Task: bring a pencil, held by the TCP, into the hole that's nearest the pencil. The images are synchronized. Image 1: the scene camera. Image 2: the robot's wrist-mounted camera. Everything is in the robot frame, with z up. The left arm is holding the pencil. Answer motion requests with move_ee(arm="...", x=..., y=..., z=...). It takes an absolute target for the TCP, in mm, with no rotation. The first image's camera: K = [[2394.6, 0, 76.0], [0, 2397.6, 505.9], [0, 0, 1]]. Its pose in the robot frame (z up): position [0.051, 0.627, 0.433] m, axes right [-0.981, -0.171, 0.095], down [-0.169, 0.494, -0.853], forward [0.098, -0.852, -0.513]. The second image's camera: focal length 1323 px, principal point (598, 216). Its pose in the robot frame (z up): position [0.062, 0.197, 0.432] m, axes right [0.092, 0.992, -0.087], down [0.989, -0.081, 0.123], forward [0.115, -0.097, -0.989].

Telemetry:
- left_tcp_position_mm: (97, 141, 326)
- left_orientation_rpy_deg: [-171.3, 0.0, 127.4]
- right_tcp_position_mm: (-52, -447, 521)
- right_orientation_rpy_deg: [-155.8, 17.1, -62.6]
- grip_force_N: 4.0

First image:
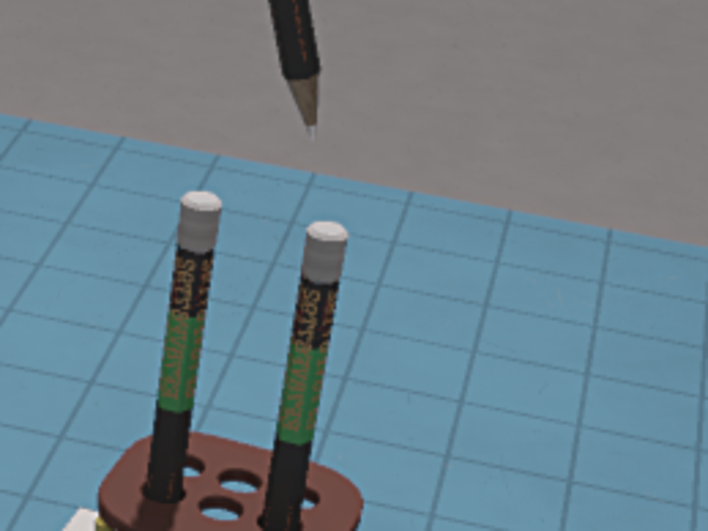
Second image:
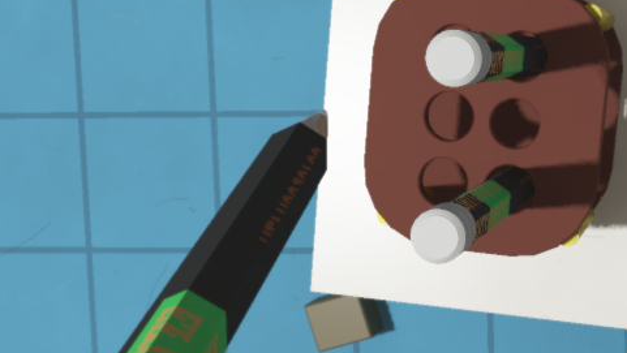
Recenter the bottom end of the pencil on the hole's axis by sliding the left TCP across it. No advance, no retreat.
move_ee(arm="left", x=102, y=142, z=326)
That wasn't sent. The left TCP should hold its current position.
move_ee(arm="left", x=97, y=141, z=326)
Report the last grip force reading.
4.0 N
